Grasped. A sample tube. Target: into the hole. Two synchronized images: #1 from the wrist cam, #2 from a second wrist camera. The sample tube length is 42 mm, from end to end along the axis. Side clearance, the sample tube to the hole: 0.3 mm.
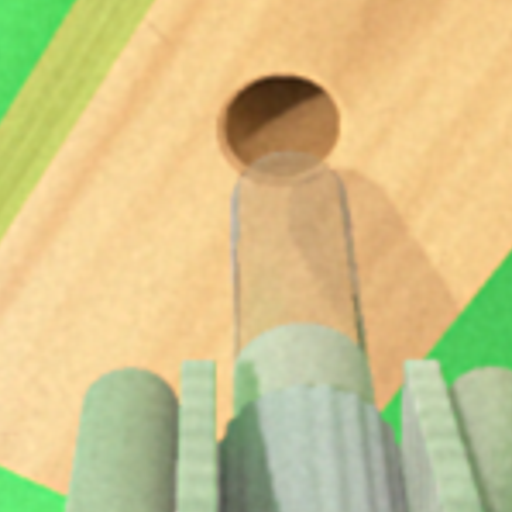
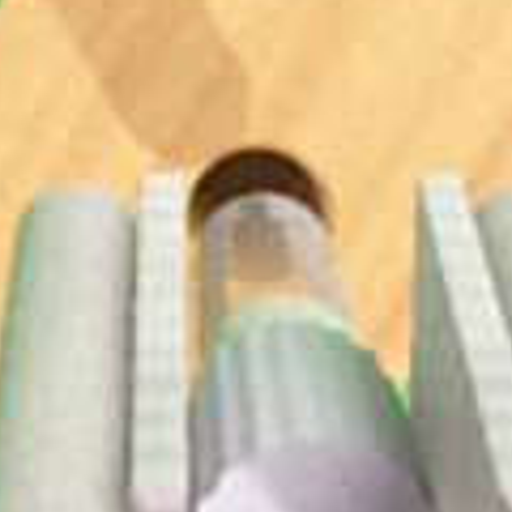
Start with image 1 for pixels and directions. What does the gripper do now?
It's lined up and straight, so guide it straight in.
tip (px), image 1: (288, 197)
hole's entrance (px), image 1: (282, 129)
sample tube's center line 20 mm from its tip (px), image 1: (301, 374)
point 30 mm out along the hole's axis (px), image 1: (301, 378)
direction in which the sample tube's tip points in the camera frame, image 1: [0.01, -0.44, 0.90]
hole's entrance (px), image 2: (256, 218)
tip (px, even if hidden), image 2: (262, 259)
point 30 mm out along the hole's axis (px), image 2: (282, 379)
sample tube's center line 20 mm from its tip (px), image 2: (282, 373)
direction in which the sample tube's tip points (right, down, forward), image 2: [-0.01, -0.06, 1.00]
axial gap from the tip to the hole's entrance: 9.5 mm
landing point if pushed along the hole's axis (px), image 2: (255, 216)
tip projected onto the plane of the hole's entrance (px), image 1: (283, 130)
